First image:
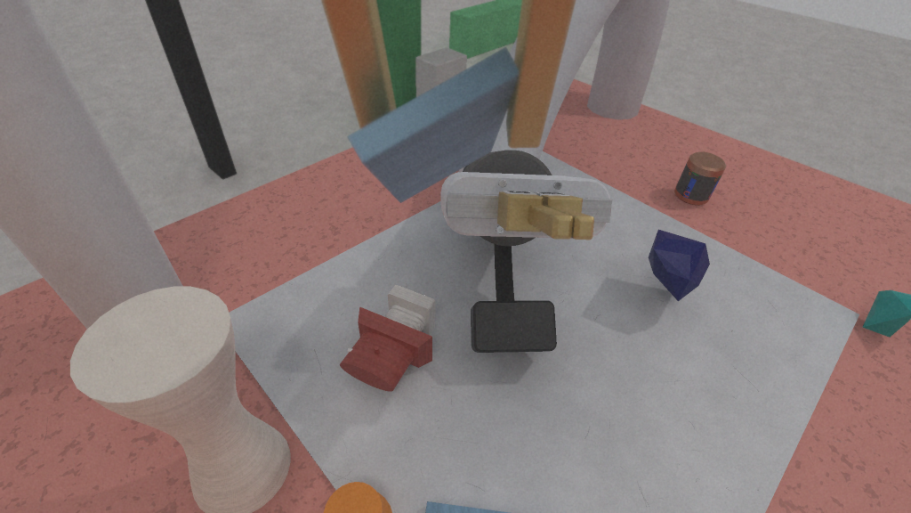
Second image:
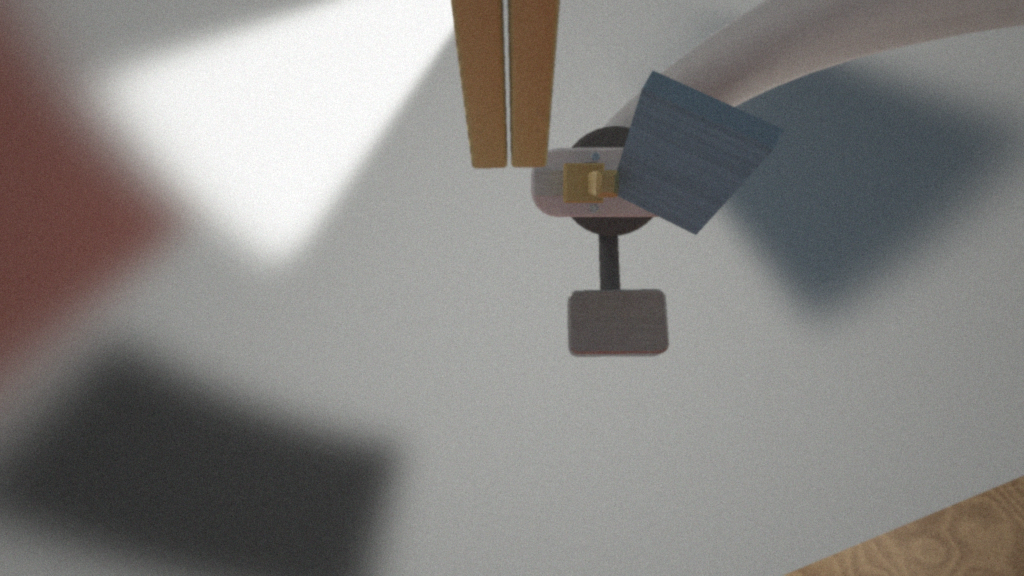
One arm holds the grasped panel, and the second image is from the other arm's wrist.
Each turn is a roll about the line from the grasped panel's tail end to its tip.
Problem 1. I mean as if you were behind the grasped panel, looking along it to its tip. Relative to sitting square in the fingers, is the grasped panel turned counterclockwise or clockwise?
counterclockwise

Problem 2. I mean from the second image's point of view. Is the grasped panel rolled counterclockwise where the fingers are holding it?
no

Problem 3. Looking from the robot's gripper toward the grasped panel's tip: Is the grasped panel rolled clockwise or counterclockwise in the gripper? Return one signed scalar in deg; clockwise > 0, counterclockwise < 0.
-28

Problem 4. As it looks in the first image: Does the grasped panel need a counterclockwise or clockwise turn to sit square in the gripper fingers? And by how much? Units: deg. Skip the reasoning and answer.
28° clockwise
